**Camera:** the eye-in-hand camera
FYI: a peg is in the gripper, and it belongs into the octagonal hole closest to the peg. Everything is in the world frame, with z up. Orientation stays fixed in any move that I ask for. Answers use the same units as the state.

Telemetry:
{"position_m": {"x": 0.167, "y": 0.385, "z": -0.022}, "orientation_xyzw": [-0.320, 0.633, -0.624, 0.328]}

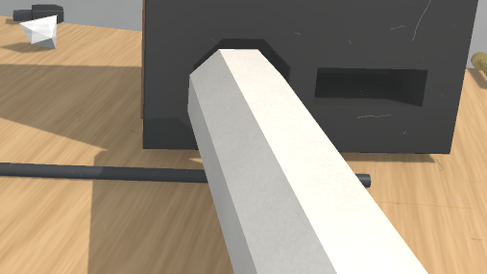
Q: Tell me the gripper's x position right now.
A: 0.167
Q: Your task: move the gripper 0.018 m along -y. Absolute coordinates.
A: {"x": 0.167, "y": 0.367, "z": -0.022}
